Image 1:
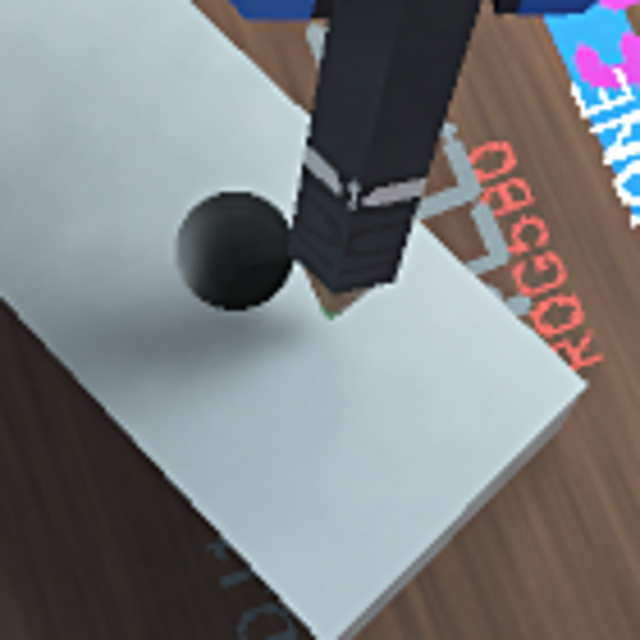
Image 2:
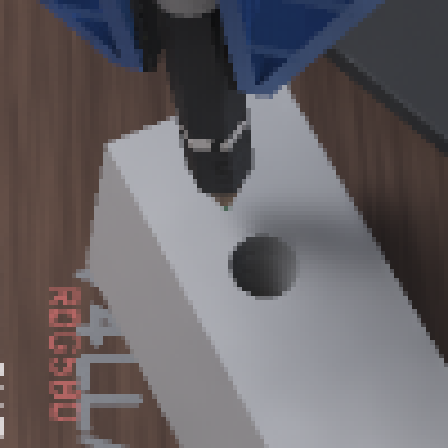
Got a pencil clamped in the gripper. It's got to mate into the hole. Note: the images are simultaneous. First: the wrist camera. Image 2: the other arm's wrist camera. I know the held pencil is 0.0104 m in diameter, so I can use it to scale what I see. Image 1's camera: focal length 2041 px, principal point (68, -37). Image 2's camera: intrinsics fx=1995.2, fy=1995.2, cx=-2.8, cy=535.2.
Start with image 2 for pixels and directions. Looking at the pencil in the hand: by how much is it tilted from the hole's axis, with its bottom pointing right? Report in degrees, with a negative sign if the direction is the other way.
8

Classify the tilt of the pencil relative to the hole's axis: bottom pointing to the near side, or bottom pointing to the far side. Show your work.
Bottom at (226, 206)
50 mm back along its center line: (207, 83)
If it were straight, that would be at (277, 33)
The difference has a component of 62.1 px to the near side
At about 6.25 px/mm, that's 62.1 / 6.25 = 9.9 mm
Its top leans asin(9.9 / 50) = 11° that way, so its bottom points to the far side
Final answer: Far side

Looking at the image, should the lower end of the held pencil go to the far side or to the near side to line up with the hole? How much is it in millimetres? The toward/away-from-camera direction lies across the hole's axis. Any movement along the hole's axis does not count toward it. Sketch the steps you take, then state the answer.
Bottom at (226, 206), hole at (264, 266)
Gap along the axis ≈ 3.3 mm
Pushed straight in, it lands at (223, 216)
Its miss has a component of 36.0 px to the far side
Scale that way ≈ 5.47 px/mm
Offset = 36.0 / 5.47 = 6.6 mm
Final answer: Near side, 6.6 mm

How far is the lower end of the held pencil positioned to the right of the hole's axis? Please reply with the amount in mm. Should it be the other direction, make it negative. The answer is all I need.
-8.7
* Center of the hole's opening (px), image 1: (235, 250)
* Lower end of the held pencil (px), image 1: (330, 313)
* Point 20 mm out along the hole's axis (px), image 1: (211, 210)
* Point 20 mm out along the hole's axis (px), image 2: (284, 207)
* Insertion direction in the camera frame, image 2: [-0.03, 0.32, 0.95]
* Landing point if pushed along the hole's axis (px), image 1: (332, 318)
